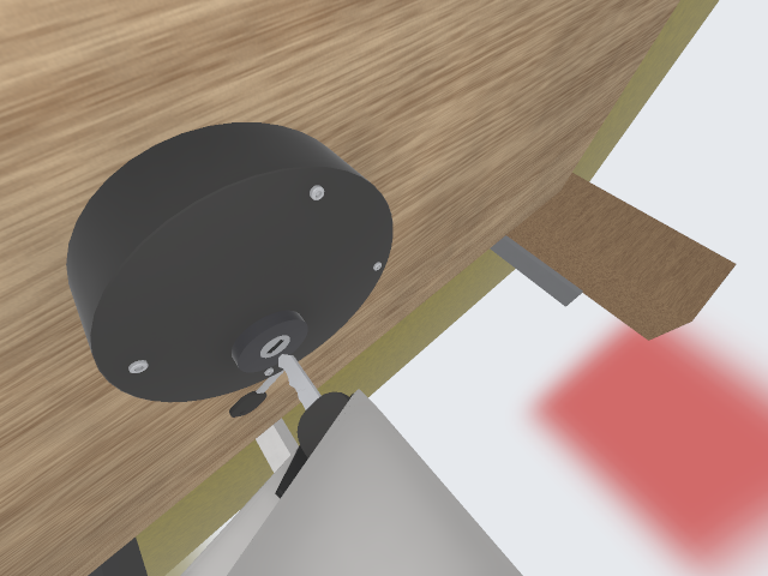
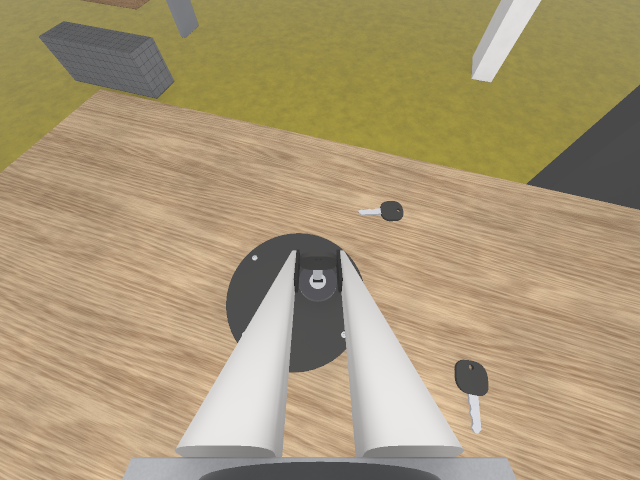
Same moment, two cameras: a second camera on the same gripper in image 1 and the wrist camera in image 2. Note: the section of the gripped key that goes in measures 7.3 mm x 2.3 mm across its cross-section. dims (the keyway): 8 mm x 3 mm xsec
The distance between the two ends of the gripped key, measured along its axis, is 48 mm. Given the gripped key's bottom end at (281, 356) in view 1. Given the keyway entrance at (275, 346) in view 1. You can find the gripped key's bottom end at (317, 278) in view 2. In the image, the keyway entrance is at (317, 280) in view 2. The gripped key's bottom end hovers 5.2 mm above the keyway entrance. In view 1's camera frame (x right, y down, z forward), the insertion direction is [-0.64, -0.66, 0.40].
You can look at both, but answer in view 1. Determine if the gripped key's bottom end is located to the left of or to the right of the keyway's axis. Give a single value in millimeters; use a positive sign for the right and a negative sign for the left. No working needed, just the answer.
-0.1
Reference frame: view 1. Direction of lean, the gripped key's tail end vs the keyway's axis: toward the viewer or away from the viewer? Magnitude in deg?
0.0 deg
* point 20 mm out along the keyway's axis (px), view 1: (301, 384)
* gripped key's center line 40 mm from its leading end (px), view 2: (318, 259)
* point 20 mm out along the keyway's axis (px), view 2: (317, 272)
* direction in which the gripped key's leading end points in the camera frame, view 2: [0.00, 0.46, 0.89]
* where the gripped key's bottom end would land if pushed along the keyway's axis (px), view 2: (317, 280)
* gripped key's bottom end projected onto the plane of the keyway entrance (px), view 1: (275, 346)
